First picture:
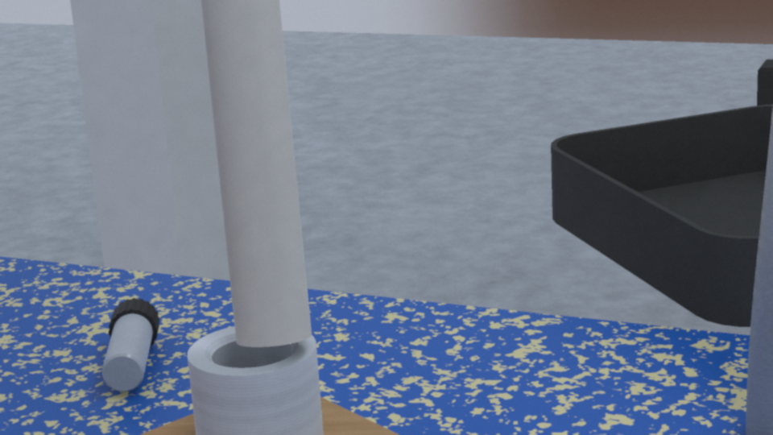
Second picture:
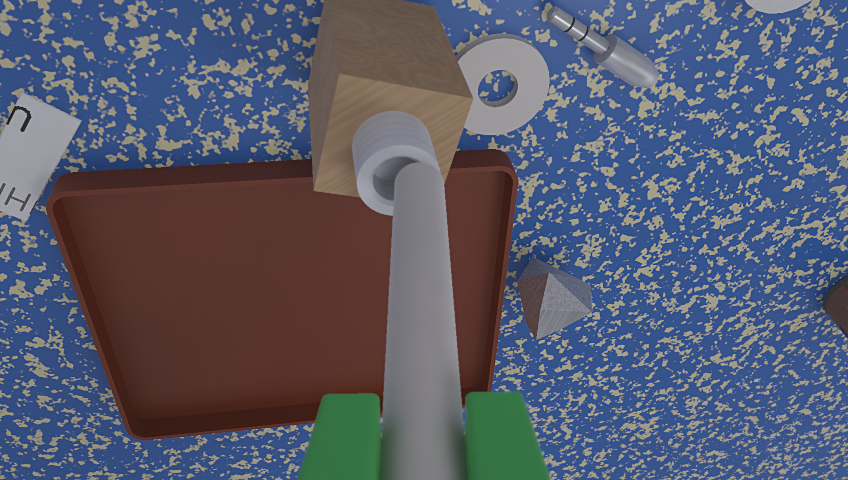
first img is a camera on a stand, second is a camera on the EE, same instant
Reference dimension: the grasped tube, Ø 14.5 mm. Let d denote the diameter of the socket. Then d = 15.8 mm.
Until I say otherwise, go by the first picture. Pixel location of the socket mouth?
(251, 348)
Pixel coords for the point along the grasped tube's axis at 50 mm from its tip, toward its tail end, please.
(248, 77)
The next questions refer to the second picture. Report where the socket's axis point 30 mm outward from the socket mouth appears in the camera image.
(413, 244)
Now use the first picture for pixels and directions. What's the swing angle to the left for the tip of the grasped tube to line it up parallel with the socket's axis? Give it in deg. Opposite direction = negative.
0
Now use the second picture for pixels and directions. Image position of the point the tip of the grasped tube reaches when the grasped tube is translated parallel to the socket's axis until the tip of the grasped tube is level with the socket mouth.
(417, 179)
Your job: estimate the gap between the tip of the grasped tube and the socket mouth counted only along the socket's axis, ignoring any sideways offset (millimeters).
3 mm
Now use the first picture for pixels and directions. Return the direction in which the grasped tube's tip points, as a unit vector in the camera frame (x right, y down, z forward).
[0.09, 0.99, 0.13]
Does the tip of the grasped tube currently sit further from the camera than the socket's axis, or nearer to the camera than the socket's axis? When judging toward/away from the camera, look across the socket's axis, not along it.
Nearer
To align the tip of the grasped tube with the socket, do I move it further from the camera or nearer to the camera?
Further
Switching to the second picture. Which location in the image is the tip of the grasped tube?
(419, 185)
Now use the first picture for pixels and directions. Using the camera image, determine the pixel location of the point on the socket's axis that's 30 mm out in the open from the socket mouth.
(237, 201)
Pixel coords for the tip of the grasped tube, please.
(274, 338)
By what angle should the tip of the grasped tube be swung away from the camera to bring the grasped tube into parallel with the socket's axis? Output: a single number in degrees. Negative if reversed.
11
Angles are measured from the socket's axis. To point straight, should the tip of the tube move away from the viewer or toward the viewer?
away
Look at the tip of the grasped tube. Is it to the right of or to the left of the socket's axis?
Right
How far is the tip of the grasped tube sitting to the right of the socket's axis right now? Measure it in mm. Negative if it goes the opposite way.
4
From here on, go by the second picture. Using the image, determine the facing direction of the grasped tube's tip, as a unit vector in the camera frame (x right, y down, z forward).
[-0.01, -0.51, 0.86]
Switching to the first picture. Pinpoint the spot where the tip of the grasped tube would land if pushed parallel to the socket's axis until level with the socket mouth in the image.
(275, 353)
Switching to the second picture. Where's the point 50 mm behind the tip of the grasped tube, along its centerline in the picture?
(420, 279)
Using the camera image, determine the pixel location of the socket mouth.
(399, 181)
